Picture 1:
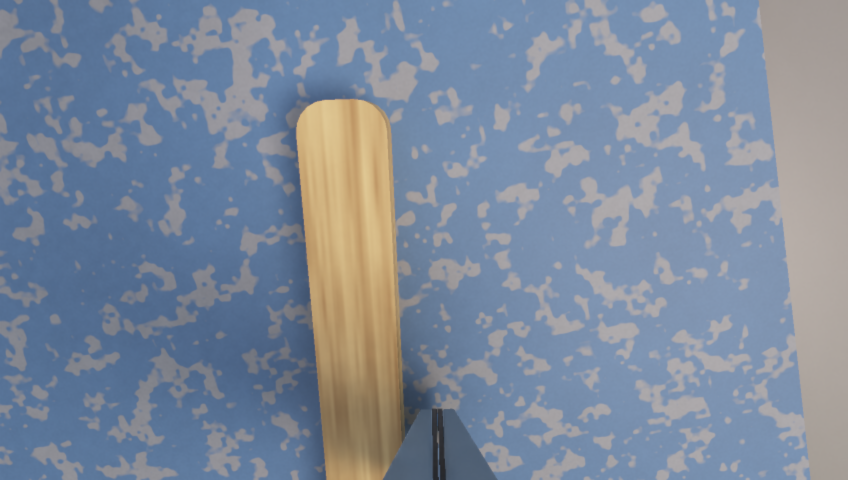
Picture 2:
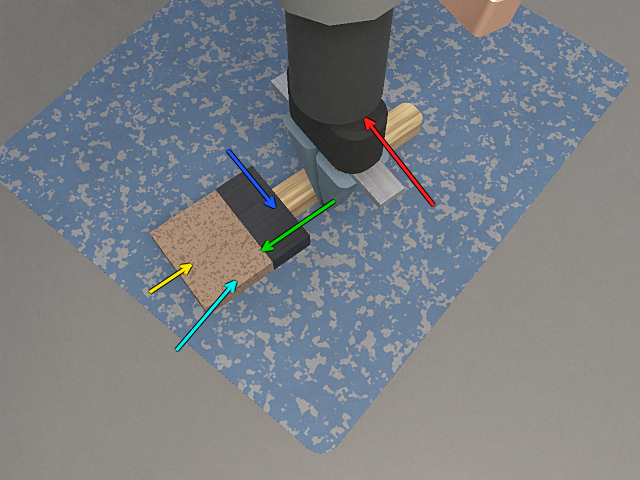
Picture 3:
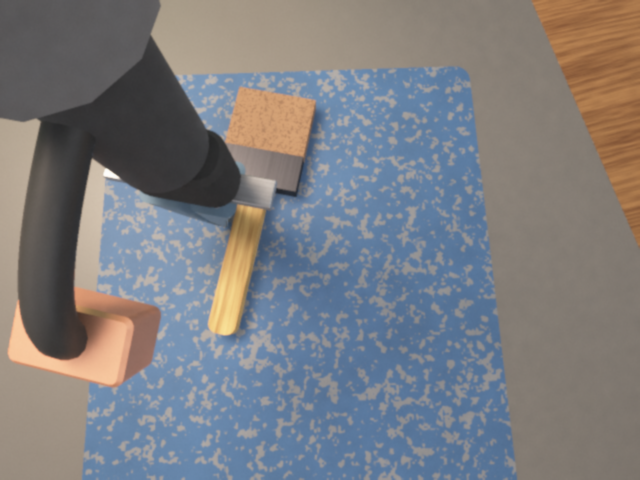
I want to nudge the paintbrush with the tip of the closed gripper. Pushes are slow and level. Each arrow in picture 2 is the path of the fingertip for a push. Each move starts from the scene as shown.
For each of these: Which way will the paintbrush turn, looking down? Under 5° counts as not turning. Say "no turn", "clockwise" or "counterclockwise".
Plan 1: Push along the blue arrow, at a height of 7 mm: no turn
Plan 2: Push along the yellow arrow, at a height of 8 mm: no turn
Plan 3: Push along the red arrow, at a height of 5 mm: counterclockwise
